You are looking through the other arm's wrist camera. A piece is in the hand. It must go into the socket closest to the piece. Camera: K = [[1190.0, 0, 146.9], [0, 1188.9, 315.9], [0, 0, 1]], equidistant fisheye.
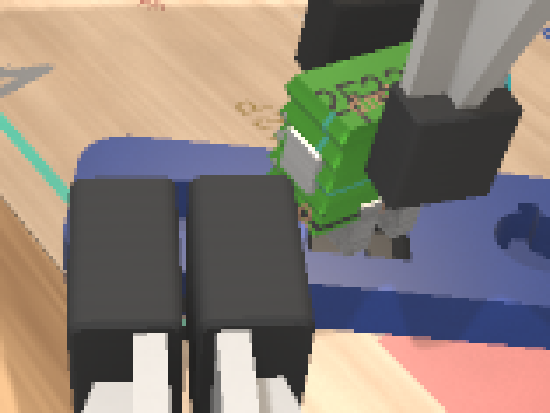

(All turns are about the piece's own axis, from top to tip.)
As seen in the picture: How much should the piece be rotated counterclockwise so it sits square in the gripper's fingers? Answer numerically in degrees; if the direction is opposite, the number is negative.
-13

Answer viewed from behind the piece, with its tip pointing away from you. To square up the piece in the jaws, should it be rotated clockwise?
yes
